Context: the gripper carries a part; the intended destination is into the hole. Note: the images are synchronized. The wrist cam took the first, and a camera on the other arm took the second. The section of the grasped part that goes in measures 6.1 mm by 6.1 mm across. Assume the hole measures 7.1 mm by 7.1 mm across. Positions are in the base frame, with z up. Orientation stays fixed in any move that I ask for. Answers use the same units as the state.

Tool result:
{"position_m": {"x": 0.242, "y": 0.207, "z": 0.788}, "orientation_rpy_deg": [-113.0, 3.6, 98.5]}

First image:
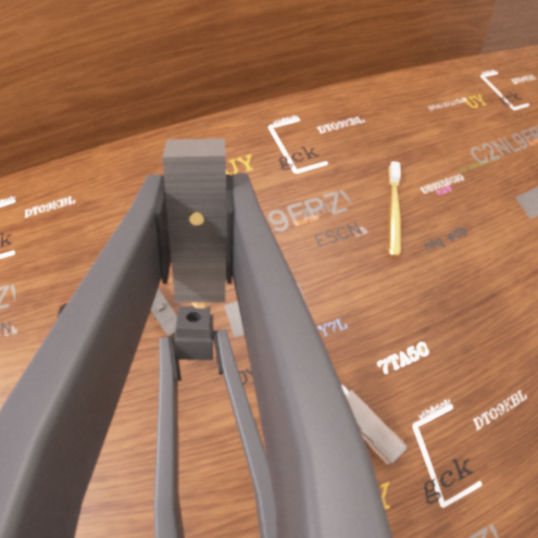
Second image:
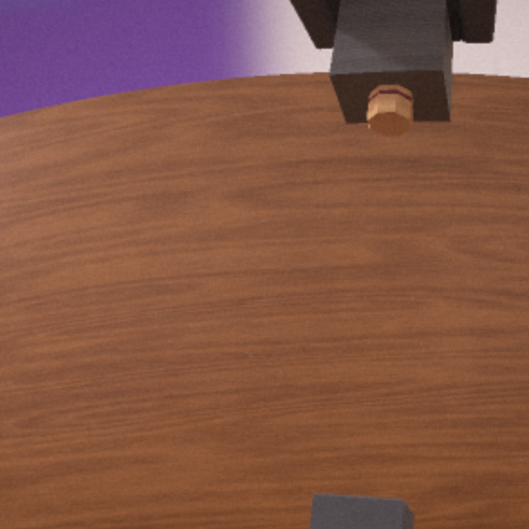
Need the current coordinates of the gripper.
{"x": 0.242, "y": 0.207, "z": 0.788}

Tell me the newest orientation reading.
[-113.0, 3.6, 98.5]

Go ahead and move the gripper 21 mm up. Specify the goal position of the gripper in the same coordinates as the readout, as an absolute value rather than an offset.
{"x": 0.242, "y": 0.207, "z": 0.809}
